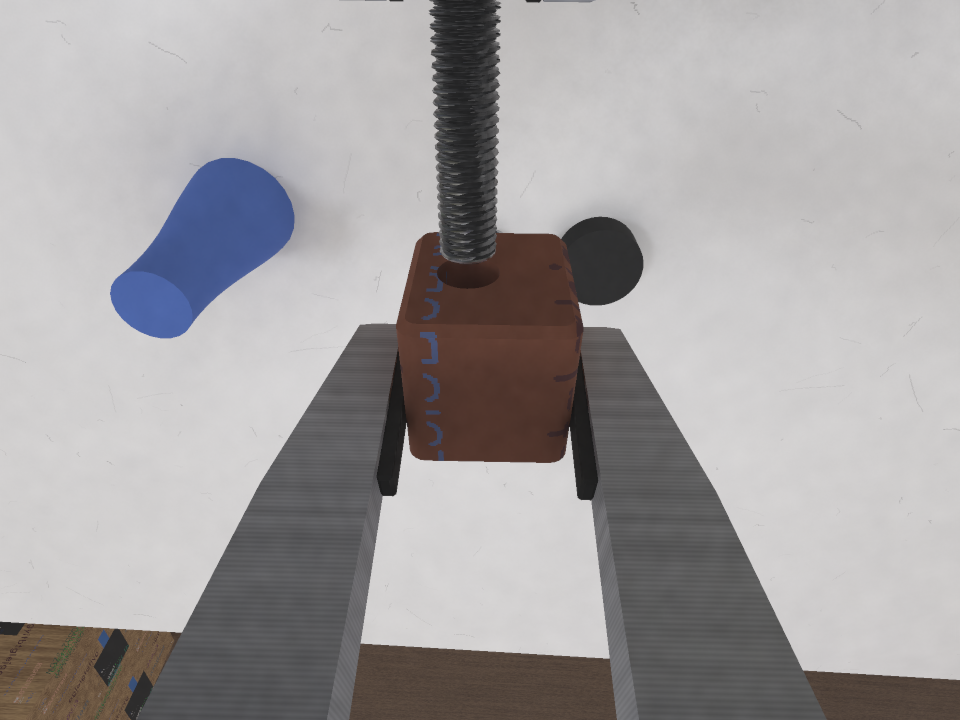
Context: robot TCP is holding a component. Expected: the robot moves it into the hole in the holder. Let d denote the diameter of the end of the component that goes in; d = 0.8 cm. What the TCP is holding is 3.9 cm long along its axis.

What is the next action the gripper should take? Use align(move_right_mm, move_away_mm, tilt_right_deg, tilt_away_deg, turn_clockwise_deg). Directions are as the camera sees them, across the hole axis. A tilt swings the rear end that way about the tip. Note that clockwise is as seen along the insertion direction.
align(0.0, 0.4, 0, 0, 0)
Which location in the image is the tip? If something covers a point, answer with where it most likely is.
[468, 251]
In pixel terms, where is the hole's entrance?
[468, 272]
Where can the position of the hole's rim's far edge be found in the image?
[468, 256]
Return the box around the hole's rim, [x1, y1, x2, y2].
[436, 257, 499, 288]
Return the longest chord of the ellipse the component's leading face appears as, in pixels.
55 px
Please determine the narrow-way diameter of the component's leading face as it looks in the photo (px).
26 px
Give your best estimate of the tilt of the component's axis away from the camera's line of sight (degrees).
62 degrees
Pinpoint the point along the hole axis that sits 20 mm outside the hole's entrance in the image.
[466, 127]
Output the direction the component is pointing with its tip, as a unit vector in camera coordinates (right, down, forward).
[0.00, 0.78, 0.63]
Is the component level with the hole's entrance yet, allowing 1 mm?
no
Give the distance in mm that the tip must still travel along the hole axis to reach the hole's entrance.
3 mm
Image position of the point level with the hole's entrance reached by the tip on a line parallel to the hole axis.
[468, 273]
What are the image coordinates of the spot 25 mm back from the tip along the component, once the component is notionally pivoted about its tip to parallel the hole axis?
[465, 48]
